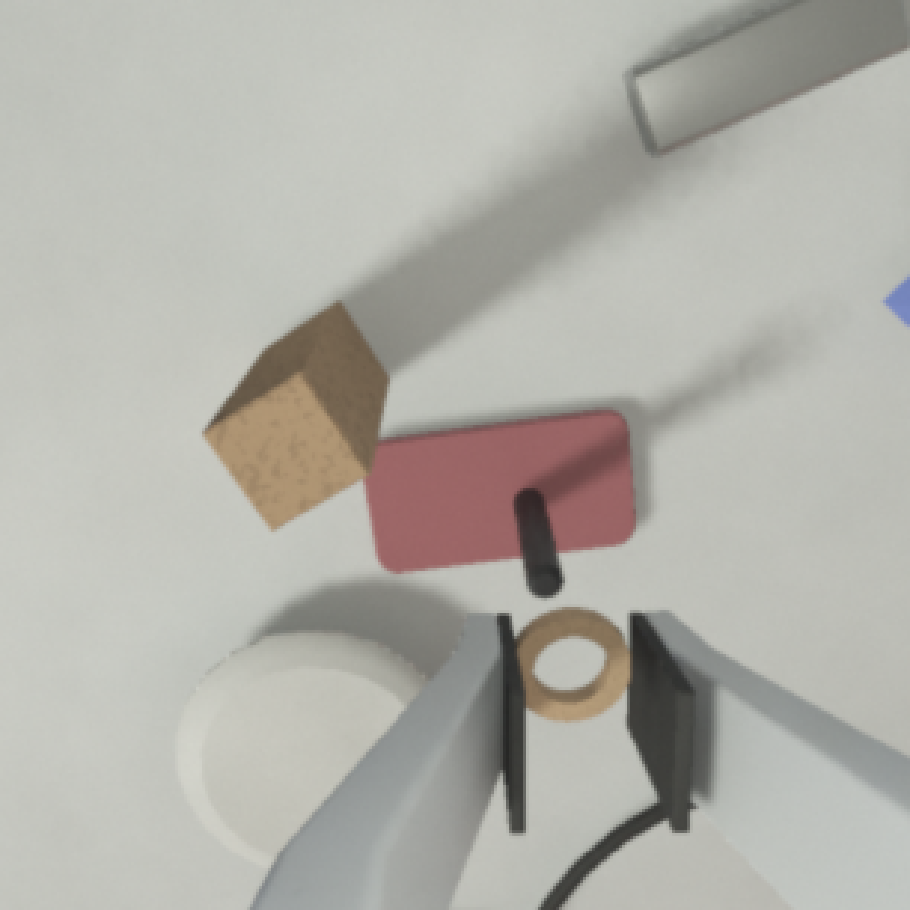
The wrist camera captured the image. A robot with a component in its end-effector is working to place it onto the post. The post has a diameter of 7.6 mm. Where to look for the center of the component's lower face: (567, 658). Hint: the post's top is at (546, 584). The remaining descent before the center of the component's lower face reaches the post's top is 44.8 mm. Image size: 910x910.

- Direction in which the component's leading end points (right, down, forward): [-0.02, -0.44, 0.90]
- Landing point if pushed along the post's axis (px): (545, 554)
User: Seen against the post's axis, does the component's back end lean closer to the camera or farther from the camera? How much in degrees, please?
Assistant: 3 degrees farther
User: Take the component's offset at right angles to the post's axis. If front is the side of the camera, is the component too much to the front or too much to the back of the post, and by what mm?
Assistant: Too much to the front, 6.3 mm.
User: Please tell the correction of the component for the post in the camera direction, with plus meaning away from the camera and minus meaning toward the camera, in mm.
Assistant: +6.3 mm
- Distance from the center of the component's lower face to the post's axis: 0.64 cm
